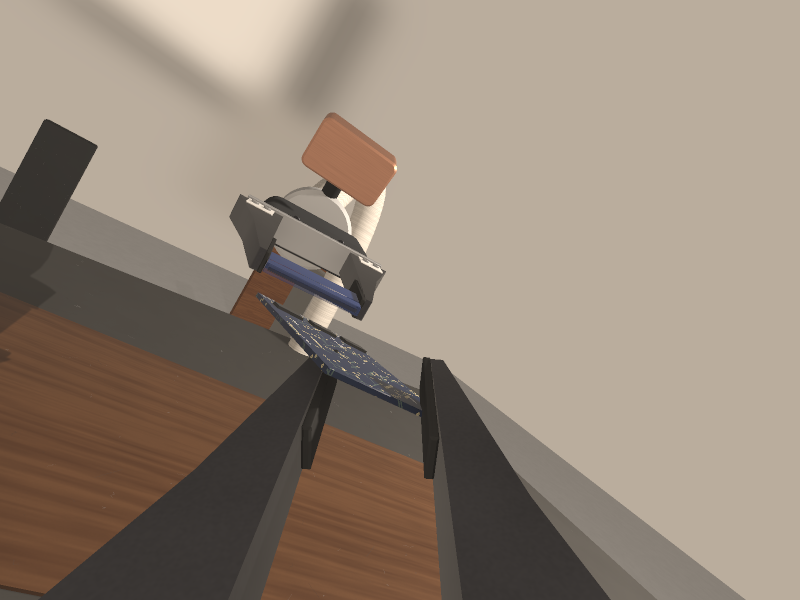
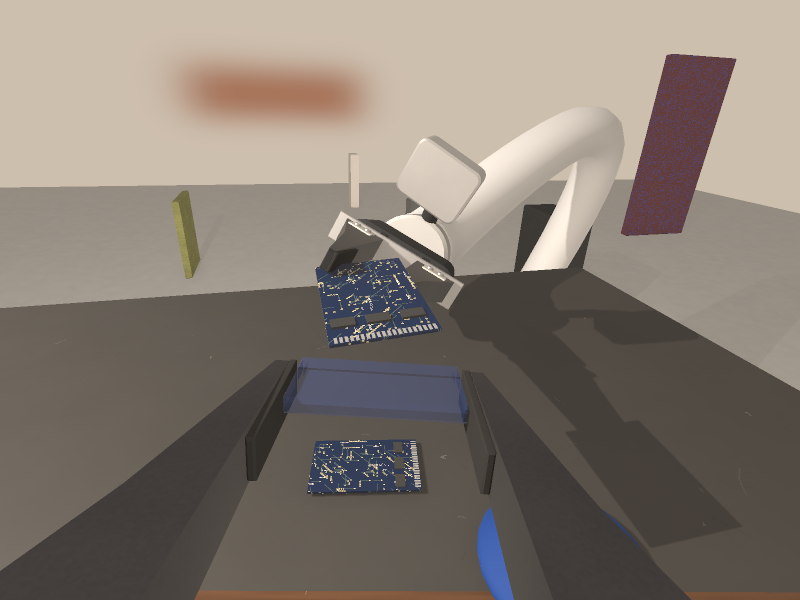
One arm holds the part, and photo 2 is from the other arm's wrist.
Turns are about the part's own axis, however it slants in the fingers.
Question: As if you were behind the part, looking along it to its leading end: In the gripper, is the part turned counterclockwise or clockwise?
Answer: Clockwise
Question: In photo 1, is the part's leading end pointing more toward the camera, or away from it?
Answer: Away
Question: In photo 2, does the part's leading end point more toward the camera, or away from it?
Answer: Toward
